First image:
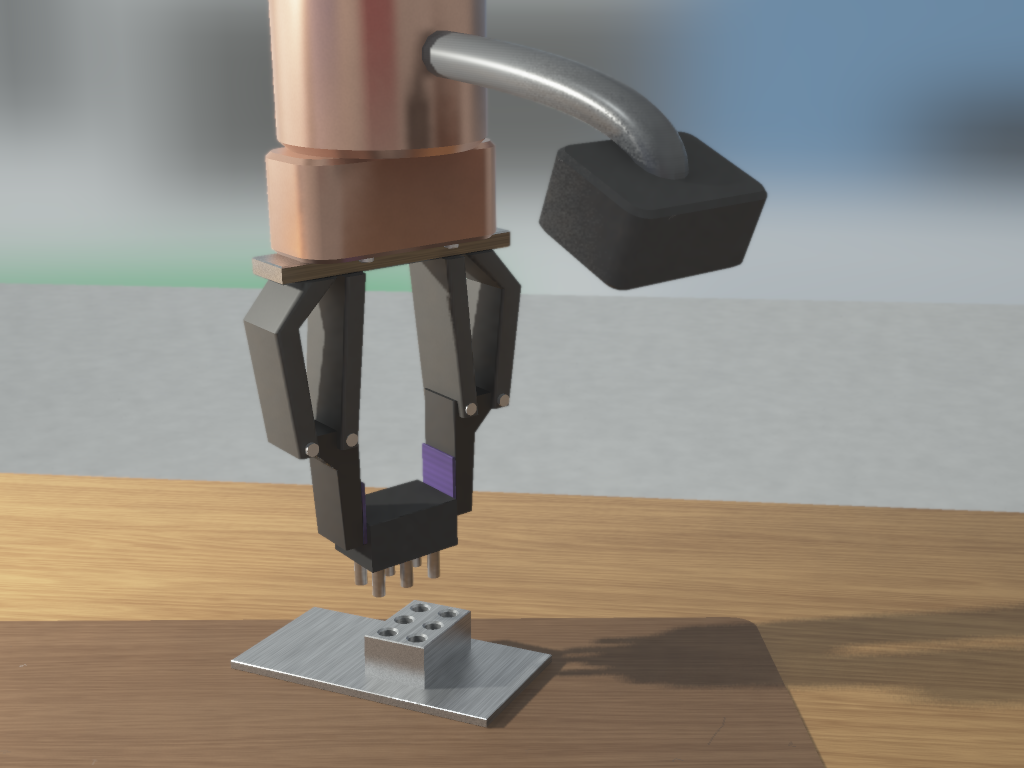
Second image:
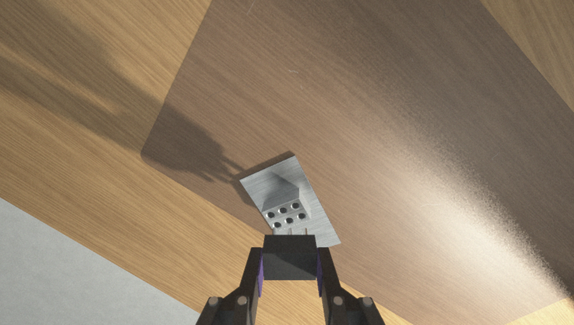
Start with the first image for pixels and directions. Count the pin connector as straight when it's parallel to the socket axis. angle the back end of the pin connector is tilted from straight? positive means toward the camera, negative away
+4°
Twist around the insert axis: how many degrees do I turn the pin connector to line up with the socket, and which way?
26°, counterclockwise
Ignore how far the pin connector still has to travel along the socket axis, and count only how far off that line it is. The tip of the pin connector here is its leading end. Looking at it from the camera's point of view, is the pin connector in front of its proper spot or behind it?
behind
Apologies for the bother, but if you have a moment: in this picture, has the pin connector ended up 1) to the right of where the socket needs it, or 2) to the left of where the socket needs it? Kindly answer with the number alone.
2
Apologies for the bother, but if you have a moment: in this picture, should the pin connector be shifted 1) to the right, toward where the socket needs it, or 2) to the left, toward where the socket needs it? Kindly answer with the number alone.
1
